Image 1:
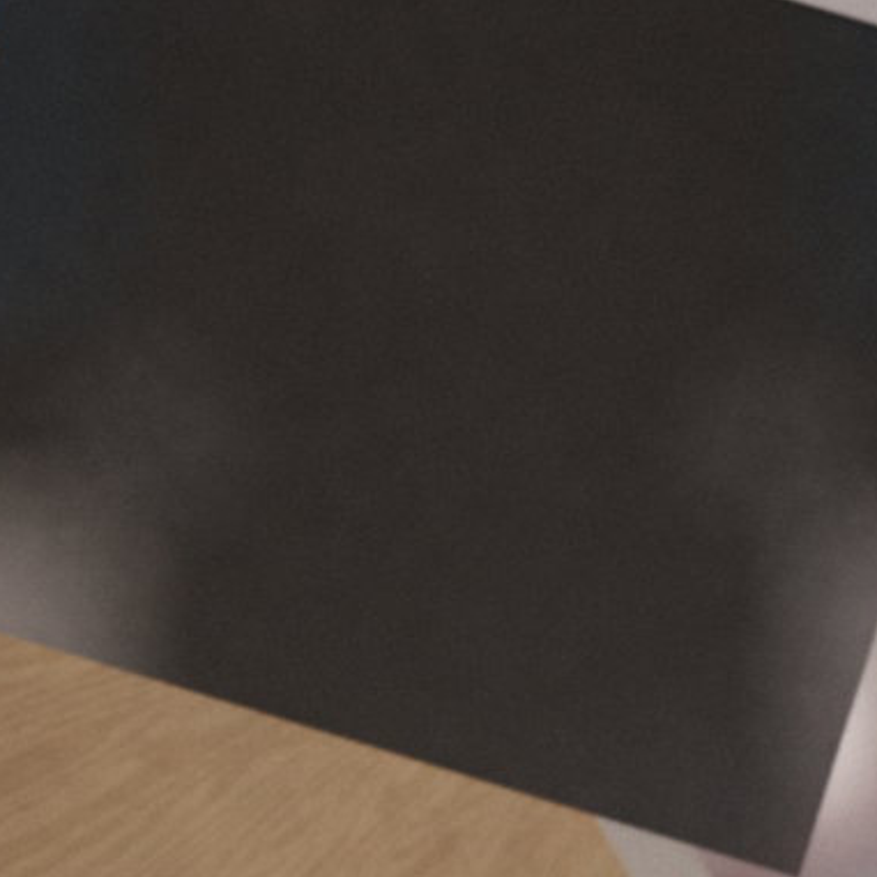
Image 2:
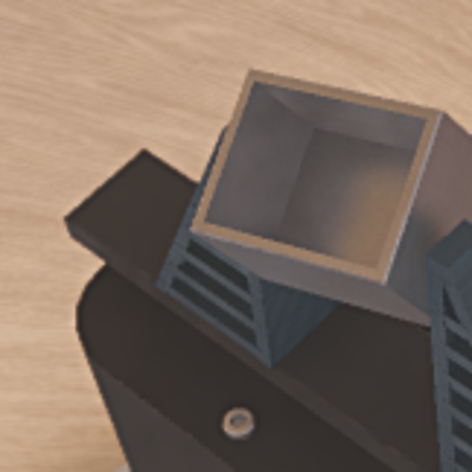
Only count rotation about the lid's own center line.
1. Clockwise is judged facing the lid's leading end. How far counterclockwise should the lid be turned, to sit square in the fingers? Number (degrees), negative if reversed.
-16
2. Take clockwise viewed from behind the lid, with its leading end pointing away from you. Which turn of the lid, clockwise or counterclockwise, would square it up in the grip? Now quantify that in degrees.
counterclockwise, 16°
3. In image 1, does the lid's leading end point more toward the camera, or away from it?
away
